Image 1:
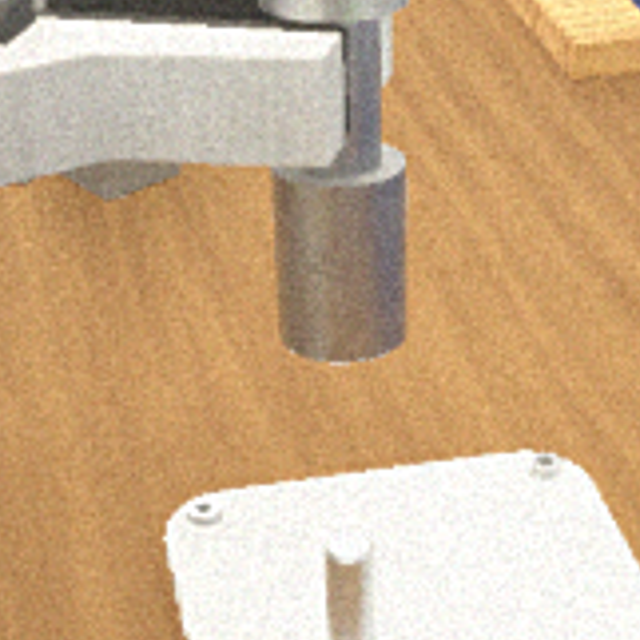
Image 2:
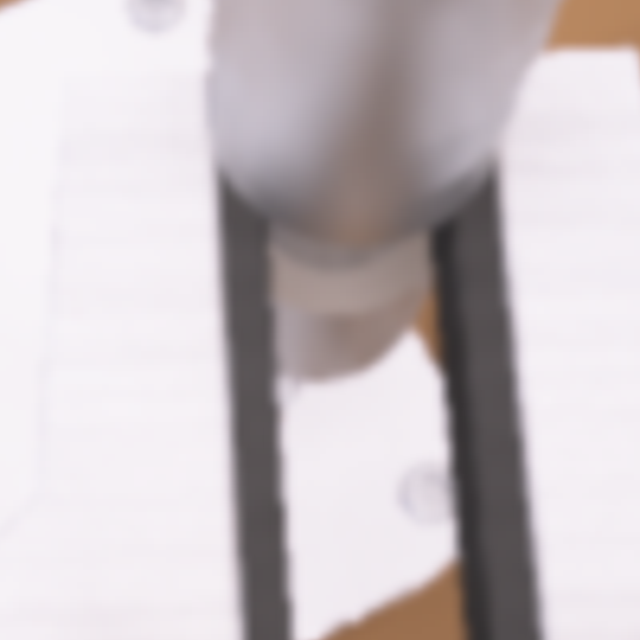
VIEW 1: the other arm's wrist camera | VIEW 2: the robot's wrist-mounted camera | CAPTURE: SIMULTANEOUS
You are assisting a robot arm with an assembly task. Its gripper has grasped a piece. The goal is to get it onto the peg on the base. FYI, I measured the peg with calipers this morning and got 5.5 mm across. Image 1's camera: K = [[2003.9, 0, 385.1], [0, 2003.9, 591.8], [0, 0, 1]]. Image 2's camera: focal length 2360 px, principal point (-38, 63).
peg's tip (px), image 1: (349, 544)
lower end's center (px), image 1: (343, 335)
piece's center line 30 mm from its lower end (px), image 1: (334, 30)
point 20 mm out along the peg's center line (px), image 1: (344, 380)
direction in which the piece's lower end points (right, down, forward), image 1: [0.01, 0.84, 0.54]
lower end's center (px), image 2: (313, 277)
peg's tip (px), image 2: (263, 373)
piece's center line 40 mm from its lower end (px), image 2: (365, 49)
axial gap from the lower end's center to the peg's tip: 25 mm
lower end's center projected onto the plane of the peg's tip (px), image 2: (265, 373)
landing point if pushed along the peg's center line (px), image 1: (348, 544)

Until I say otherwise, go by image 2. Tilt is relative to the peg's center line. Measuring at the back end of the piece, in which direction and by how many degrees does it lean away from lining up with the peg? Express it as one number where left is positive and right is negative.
+4°

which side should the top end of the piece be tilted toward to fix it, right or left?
right

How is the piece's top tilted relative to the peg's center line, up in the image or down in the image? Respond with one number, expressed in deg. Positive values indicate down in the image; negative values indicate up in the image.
1
